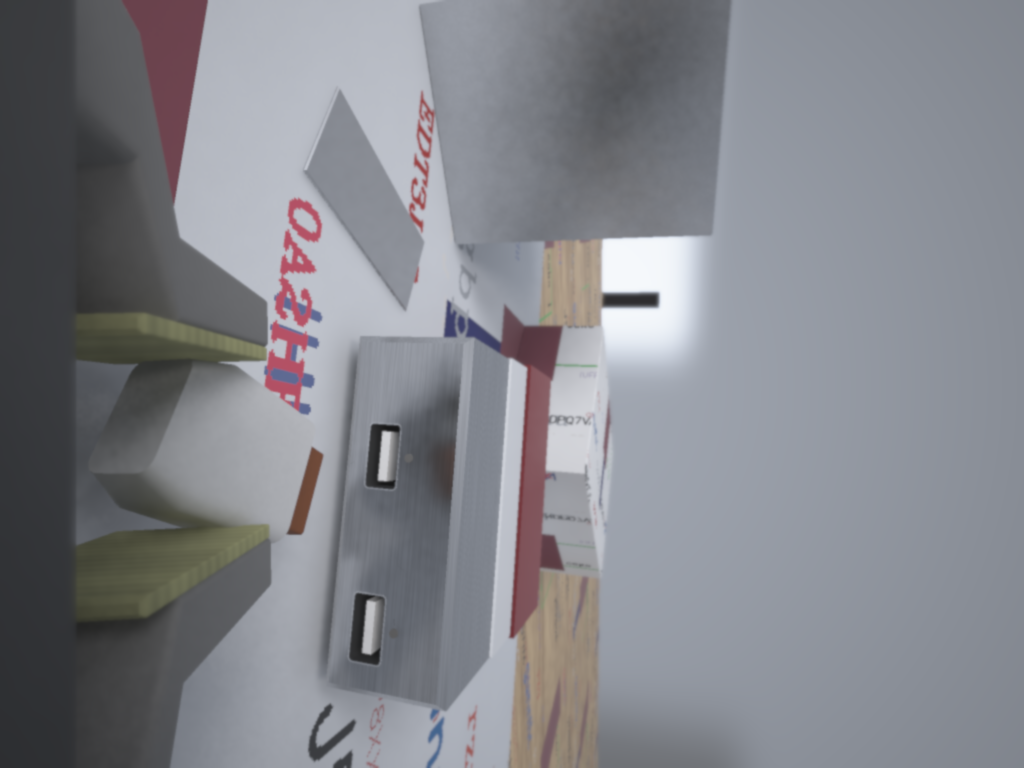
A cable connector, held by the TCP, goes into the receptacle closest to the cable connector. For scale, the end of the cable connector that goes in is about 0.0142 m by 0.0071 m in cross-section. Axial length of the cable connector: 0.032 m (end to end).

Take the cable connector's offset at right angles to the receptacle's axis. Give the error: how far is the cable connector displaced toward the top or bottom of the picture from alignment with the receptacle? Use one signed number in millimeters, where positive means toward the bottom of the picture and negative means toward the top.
+6 mm
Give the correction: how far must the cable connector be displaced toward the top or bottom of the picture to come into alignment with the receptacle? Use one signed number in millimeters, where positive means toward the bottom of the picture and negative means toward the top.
-6 mm
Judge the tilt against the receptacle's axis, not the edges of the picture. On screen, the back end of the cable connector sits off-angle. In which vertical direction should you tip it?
Down
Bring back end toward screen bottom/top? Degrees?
Toward screen bottom, 21°
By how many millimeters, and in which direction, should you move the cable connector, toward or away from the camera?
1 mm away from the camera
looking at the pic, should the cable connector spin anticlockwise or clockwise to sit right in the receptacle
clockwise
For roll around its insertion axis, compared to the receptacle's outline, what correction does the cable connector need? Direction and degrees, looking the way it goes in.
Clockwise 4°
